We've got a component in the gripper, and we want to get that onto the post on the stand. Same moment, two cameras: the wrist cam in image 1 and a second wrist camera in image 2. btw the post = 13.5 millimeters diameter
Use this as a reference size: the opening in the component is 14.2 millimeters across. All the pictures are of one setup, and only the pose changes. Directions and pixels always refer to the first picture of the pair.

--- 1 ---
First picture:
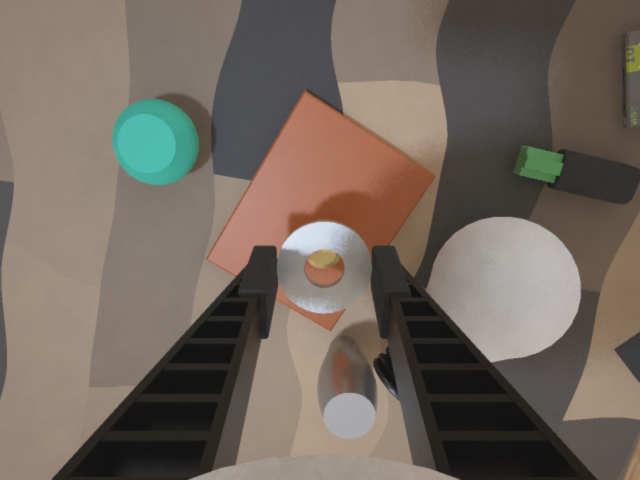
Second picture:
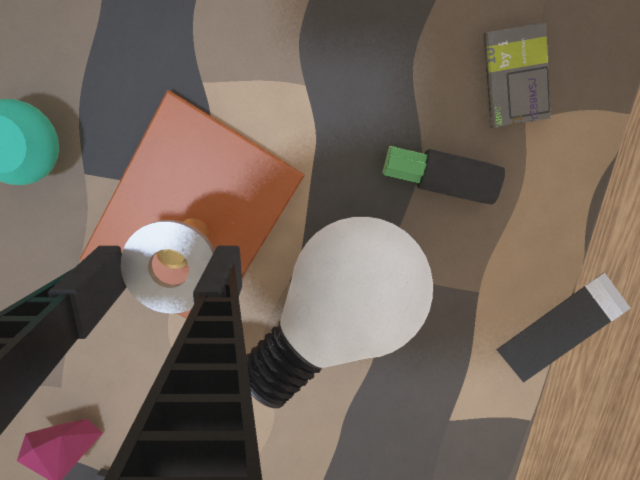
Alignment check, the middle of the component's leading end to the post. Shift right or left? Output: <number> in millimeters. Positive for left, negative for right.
0.5

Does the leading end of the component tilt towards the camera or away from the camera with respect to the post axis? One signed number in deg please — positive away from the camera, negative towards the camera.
0.8

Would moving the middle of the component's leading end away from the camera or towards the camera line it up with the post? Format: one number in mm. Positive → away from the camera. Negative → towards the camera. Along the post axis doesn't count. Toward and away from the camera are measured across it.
-4.1

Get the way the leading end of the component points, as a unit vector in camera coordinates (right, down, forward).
[-0.01, -0.23, 0.97]

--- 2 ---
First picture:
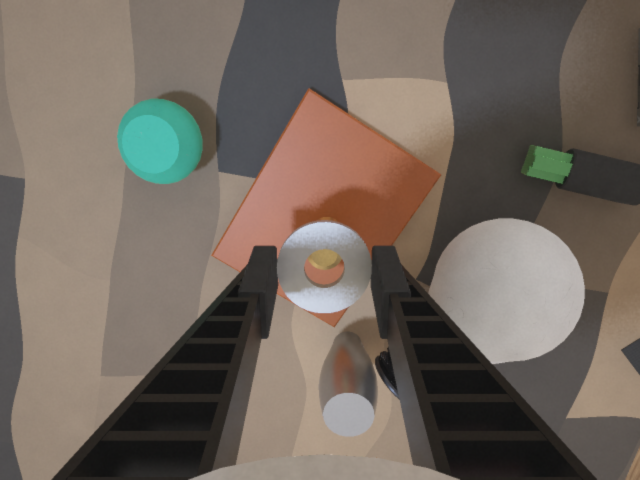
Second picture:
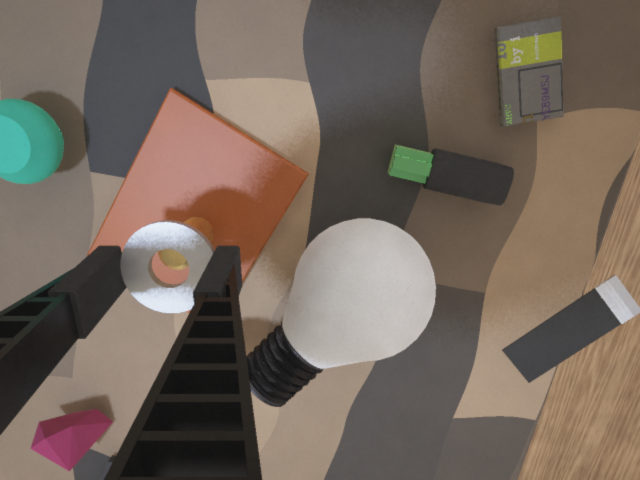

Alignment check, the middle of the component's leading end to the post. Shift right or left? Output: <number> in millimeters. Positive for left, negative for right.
0.4

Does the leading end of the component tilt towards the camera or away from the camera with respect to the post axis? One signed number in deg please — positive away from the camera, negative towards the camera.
2.8

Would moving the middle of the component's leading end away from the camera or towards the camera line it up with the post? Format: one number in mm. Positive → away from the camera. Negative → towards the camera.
-3.0

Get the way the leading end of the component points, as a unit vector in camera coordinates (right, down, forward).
[-0.02, -0.25, 0.97]

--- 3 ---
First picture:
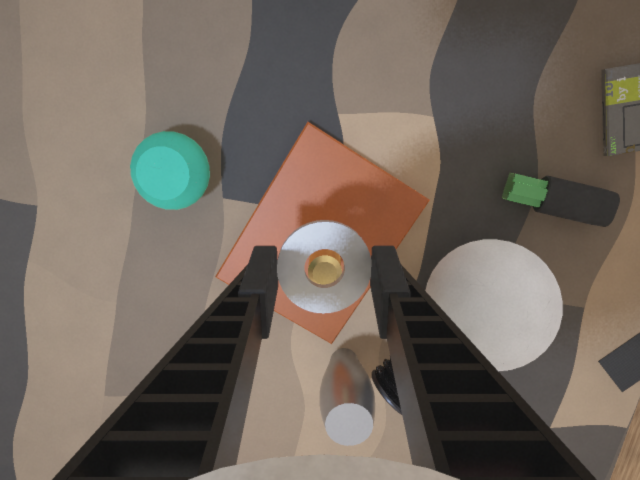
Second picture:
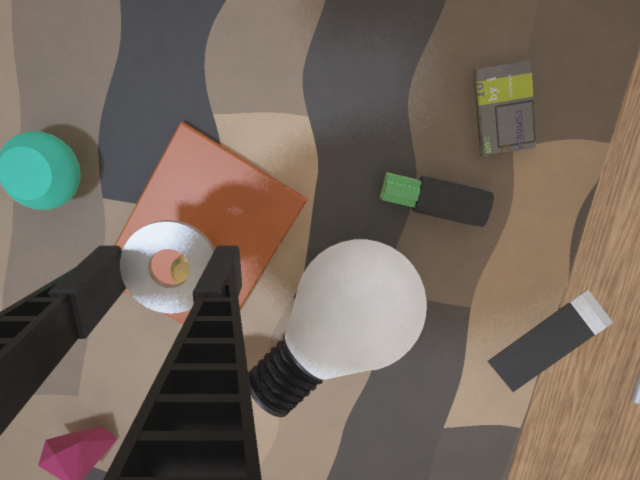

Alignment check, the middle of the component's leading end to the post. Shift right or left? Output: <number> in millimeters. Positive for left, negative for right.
-0.3

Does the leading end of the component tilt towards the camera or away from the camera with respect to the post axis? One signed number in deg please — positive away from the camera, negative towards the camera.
-0.1

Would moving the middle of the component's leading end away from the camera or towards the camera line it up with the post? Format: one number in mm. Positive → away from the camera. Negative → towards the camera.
7.7

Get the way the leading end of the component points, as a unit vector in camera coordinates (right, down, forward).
[-0.07, -0.24, 0.97]

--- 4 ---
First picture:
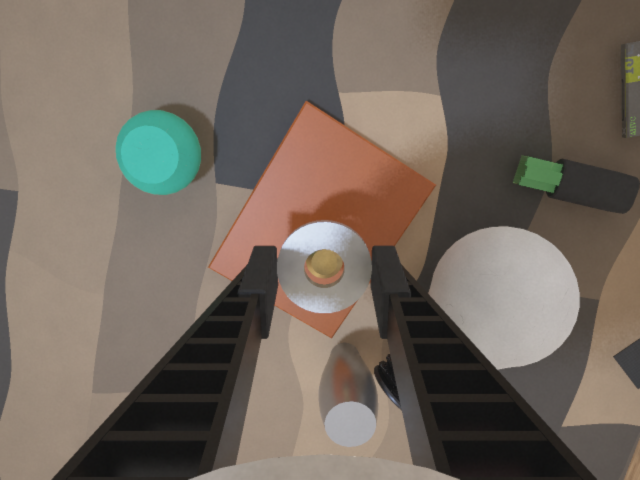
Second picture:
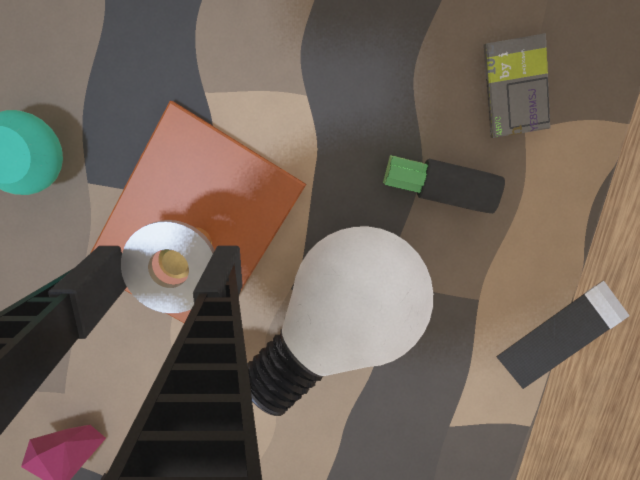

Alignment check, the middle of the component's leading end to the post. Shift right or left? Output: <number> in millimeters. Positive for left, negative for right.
0.0

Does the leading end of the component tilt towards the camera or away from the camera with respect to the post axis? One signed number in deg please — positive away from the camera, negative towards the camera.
0.0

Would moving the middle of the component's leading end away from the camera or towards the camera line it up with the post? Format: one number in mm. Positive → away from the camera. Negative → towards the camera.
0.0

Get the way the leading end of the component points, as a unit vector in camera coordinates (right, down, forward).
[0.00, -0.24, 0.97]

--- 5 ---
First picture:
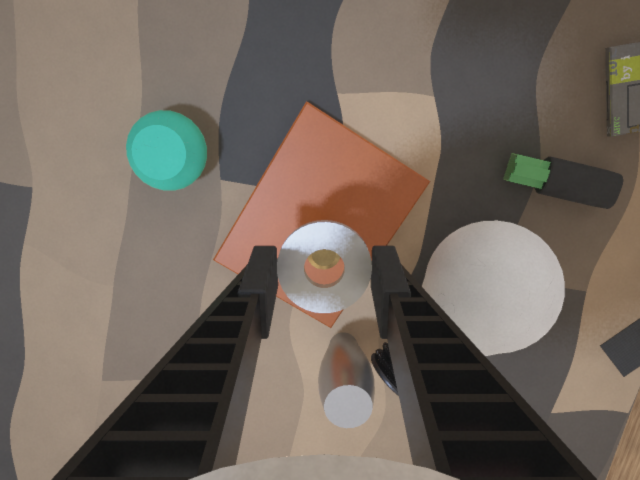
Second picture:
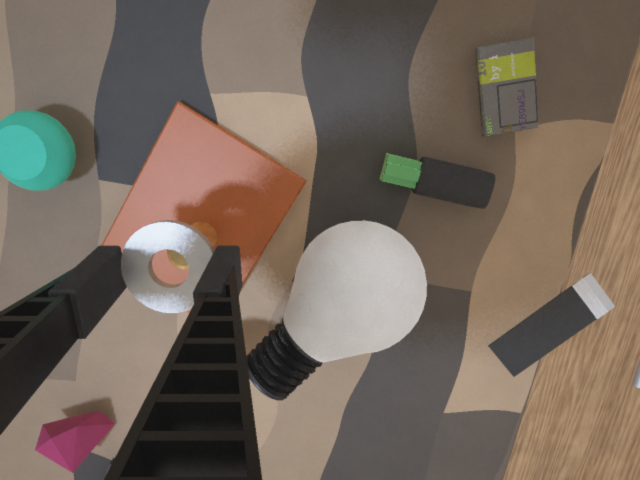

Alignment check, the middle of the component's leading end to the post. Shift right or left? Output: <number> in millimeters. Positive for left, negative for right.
0.2

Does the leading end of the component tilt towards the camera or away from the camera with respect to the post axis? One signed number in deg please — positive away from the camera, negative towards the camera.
-0.1

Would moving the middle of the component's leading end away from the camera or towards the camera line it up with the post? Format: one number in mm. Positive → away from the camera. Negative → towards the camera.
-0.1

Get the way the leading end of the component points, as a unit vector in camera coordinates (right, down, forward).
[0.00, -0.25, 0.97]

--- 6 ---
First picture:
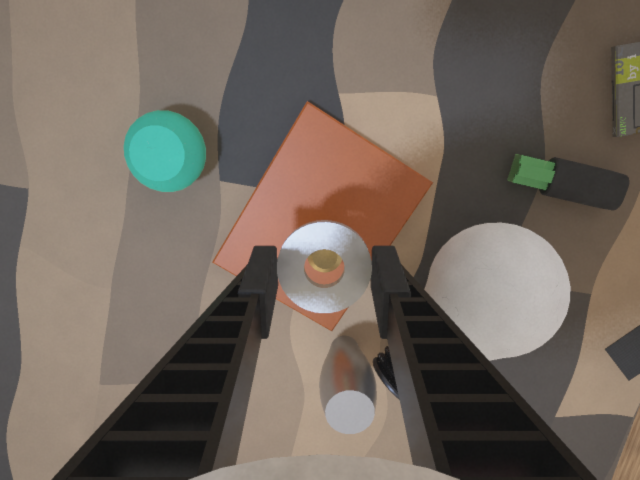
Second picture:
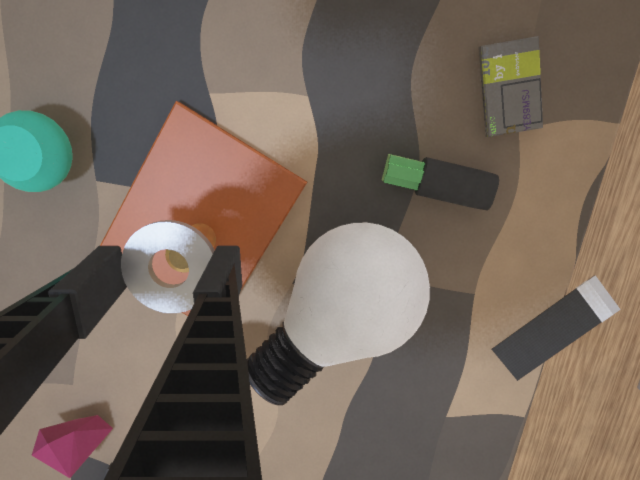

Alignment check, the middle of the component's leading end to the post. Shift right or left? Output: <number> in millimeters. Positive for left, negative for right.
-0.2

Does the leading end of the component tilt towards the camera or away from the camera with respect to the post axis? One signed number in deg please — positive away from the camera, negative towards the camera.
0.0

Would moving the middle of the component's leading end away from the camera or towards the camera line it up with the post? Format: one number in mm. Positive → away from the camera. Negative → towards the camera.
0.0

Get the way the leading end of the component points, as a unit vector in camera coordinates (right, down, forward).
[0.01, -0.25, 0.97]
